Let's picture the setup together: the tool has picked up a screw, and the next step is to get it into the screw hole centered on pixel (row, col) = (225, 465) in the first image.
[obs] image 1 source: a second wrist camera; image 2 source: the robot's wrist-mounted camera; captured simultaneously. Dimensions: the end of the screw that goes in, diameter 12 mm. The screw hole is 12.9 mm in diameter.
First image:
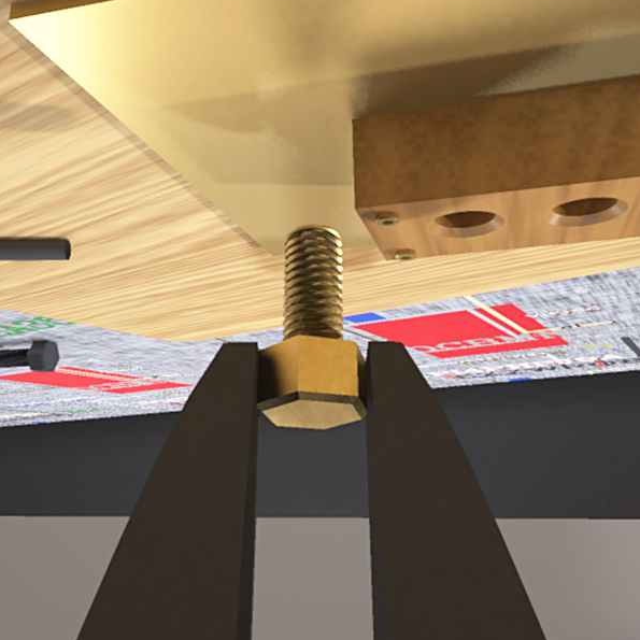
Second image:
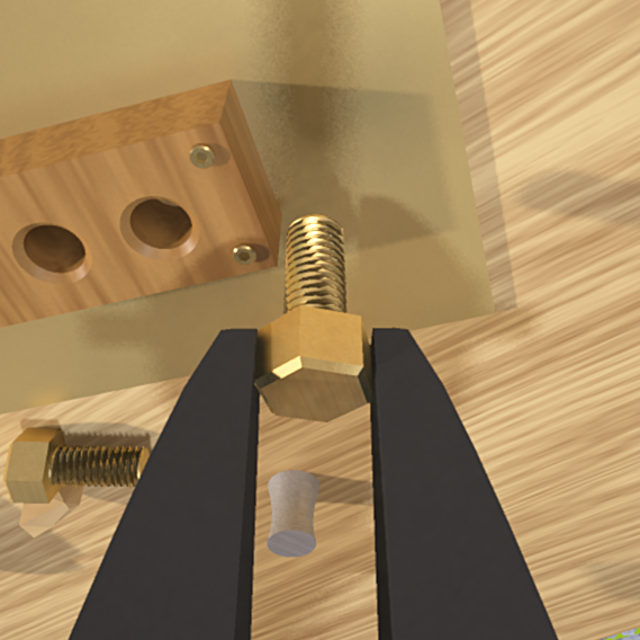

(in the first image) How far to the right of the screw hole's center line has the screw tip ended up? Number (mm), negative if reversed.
-32.0
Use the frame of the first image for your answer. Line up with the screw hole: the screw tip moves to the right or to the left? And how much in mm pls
Right, 32.0 mm
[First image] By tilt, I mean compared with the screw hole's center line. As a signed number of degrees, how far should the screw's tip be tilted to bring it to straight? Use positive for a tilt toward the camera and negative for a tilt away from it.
+12°
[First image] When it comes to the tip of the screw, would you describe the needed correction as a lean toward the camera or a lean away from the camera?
Toward
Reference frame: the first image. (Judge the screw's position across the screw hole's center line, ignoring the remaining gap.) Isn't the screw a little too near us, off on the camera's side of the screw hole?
Yes
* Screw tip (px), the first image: (313, 237)
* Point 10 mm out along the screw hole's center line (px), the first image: (469, 270)
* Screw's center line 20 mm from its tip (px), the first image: (313, 325)
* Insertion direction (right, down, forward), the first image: [-0.02, -0.95, 0.30]
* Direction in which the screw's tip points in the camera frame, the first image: [-0.02, -0.87, 0.49]
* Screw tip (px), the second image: (315, 233)
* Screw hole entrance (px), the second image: (159, 229)
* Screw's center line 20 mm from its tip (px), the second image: (315, 312)
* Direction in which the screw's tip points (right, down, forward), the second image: [-0.03, -0.74, 0.67]
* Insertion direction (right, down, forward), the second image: [-0.03, -0.59, 0.80]
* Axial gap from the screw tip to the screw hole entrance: 2.2 mm
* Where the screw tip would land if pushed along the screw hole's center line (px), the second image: (315, 227)
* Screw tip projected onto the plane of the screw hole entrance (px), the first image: (313, 227)
